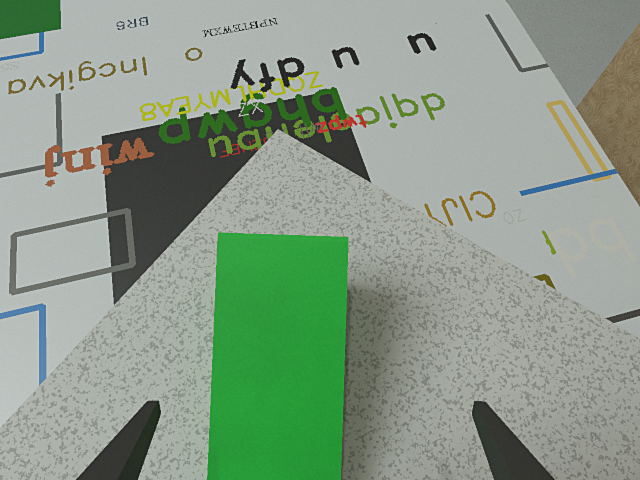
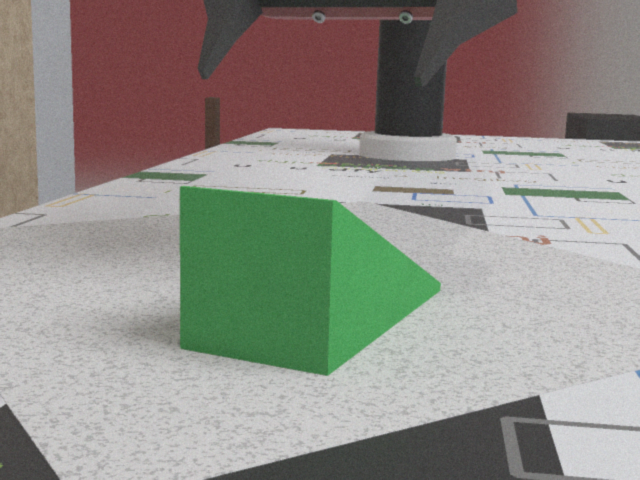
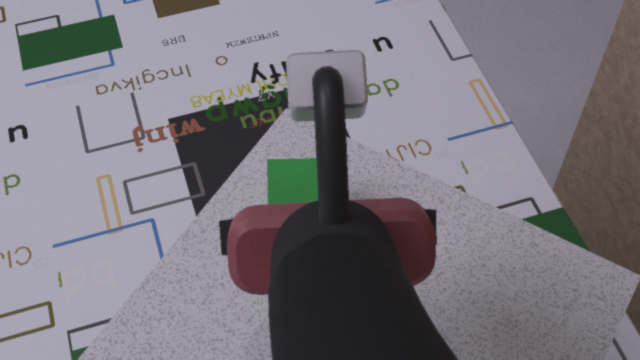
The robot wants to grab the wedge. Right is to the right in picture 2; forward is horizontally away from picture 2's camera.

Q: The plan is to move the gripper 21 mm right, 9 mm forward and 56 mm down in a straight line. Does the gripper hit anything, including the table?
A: No.
